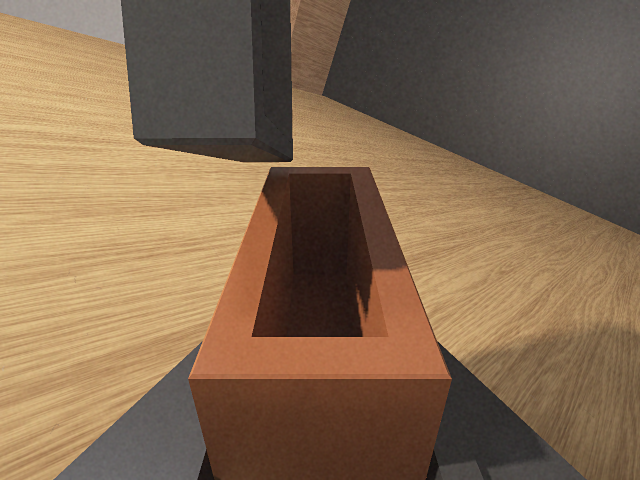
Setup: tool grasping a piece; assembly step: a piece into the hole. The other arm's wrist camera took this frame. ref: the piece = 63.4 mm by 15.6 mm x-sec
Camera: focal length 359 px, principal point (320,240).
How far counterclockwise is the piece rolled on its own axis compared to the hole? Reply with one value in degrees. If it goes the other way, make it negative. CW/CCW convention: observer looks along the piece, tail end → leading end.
-0.1

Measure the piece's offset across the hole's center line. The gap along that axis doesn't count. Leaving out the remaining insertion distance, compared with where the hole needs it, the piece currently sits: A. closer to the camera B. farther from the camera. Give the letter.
B

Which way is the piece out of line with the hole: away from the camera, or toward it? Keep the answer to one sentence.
It is out of line away from the camera.

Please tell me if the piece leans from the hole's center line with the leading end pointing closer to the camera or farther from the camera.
closer

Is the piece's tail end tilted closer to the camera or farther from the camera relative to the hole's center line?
farther
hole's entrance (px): (319,224)
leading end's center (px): (245,157)
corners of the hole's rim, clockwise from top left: (289,173), (350,173), (388,337), (251,337)
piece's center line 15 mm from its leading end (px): (242,83)
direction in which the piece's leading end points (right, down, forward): [0.00, 0.98, 0.18]
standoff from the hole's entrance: 11.9 mm
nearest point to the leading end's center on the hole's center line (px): (319,169)
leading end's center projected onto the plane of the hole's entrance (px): (250,207)
